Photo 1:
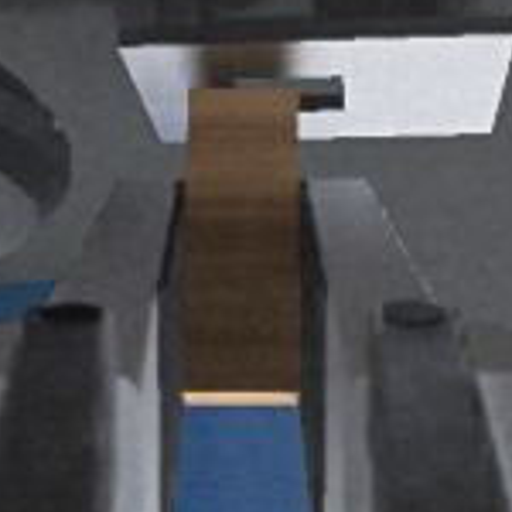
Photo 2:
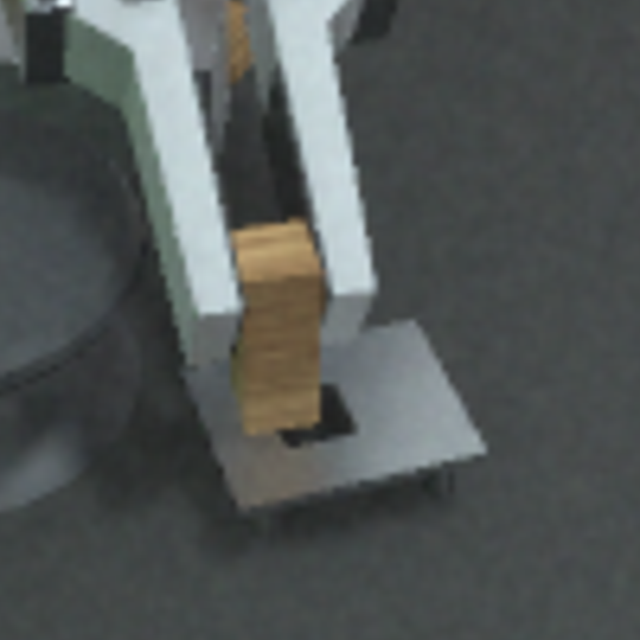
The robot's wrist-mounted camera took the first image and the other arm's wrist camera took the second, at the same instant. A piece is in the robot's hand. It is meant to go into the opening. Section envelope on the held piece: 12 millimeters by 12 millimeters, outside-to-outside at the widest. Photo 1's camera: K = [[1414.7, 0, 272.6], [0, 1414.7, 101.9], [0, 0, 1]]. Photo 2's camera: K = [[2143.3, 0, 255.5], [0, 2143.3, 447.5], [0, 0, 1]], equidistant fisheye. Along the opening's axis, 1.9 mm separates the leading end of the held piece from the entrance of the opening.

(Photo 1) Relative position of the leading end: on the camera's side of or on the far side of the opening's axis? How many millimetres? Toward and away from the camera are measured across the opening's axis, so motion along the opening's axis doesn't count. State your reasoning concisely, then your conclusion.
Photo 1: leading end at (243, 104), opening at (290, 95)
Photo 2: leading end at (275, 402), opening at (311, 415)
Let g be the gap along the axis, d the offset away from photo 1's camera, and s the offset to the right in photo 1
s ≈ -5.4 mm
In photo 1 it looks 1.0 mm out along the axis: 0.94 g + 0.33 d + 0.01 s = 1.0
In photo 2 it looks 2.0 mm out along the axis: 0.72 g - 0.67 d + 0.18 s = 2.0
Solving: g = 1.9 mm, d = -2.3 mm
So: camera's side, 2.3 mm
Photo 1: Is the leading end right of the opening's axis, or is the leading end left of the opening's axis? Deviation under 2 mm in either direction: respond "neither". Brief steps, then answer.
Leading end at (243, 104), opening at (290, 95)
Gap along the axis ≈ 1.9 mm
Pushed straight in, it lands at (243, 88)
Its miss has a component of 47.4 px left
Scale that way ≈ 8.81 px/mm
Offset = 47.4 / 8.81 = 5.4 mm
So: left
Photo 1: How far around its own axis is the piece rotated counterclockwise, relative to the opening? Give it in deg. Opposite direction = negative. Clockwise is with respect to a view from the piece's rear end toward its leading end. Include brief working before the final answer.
Across its leading end, its midline runs from (189, 104) to (296, 105)
Matched to the opening, that would run from (190, 105) to (296, 103)
So it's rolled about 5° clockwise
So: -5
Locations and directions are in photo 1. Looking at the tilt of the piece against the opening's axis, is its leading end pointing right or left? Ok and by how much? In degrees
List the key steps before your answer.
Leading end at (243, 104)
30 mm back along its center line: (241, 375)
If it were straight, that would be at (243, 374)
The difference has a component of 2.6 px left
At about 9.47 px/mm, that's 2.6 / 9.47 = 0.3 mm
Its rear end leans asin(0.3 / 30) = 1° that way, so its leading end points right
So: right, 1°
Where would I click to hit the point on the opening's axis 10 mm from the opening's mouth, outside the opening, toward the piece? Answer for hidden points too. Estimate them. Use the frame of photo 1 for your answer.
(291, 179)
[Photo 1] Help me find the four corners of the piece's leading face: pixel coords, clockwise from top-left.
(187, 87), (298, 88), (294, 120), (191, 119)
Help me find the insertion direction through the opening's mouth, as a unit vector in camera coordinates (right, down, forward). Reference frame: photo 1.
[-0.01, -0.95, 0.32]
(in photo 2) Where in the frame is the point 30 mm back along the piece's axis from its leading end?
(274, 263)
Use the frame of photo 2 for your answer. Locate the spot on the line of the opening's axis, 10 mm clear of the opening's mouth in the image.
(311, 370)
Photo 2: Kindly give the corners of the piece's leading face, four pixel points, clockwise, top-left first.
(231, 383), (302, 371), (320, 422), (246, 435)
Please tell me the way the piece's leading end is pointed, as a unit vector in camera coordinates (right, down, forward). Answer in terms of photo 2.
[0.01, 0.69, 0.73]
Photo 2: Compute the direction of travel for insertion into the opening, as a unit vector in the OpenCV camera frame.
[0.01, 0.71, 0.71]
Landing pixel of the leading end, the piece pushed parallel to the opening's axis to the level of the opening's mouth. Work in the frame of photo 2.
(275, 411)
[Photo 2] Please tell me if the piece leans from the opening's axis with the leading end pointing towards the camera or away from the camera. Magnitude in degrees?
away, 1°
